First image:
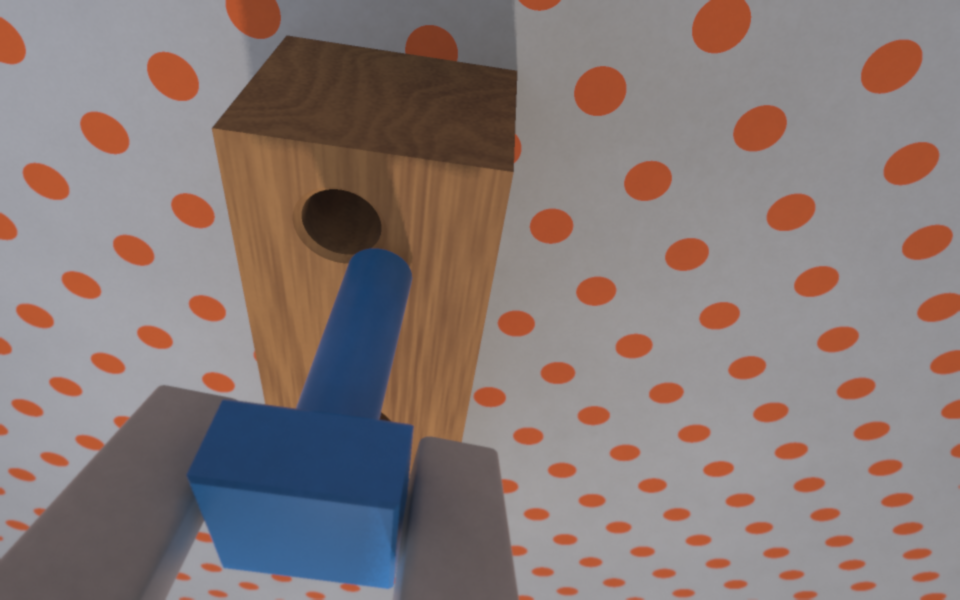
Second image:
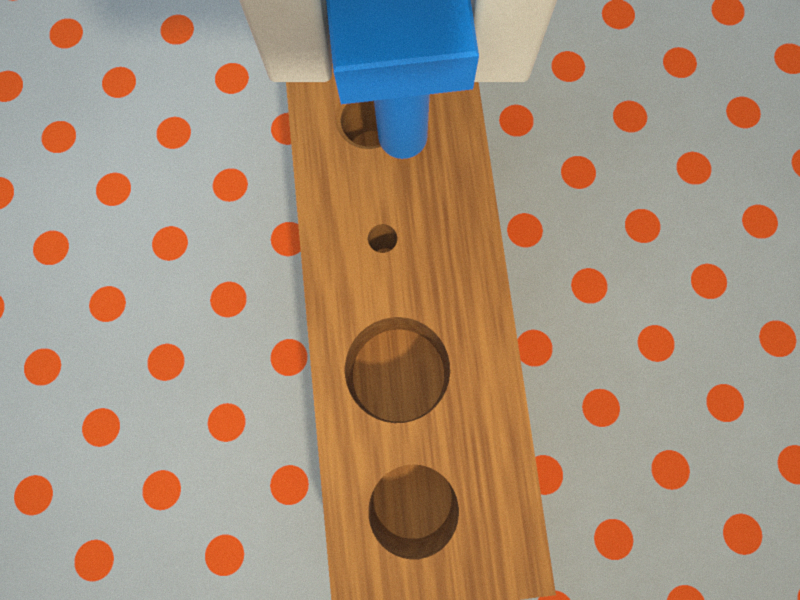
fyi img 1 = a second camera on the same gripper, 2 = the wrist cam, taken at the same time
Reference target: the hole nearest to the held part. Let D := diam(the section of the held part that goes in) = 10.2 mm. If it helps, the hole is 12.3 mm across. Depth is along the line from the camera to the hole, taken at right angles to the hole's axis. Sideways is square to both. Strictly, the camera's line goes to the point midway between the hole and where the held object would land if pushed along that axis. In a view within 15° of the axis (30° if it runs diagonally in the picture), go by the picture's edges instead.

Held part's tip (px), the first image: [380, 274]
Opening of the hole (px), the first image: [340, 227]
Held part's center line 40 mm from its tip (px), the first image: [308, 514]
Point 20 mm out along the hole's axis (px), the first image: [304, 320]
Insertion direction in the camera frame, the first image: [0.06, -0.68, 0.73]
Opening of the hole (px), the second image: [368, 117]
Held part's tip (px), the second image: [402, 135]
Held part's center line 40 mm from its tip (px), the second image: [398, 10]
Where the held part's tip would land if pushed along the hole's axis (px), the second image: [402, 141]
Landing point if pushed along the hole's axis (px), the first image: [382, 263]
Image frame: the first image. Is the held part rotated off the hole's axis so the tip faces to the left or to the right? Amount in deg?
Right, 1°
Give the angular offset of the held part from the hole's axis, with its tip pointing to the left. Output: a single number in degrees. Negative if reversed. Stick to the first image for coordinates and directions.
-1
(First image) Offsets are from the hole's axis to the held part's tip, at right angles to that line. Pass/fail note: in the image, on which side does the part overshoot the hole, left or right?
Right
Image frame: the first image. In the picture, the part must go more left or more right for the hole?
More left
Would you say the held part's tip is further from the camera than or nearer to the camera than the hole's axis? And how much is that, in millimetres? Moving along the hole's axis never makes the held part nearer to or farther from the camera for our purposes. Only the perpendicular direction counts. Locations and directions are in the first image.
Further, 4 mm
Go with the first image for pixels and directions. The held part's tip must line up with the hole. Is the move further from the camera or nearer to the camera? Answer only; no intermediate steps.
Nearer
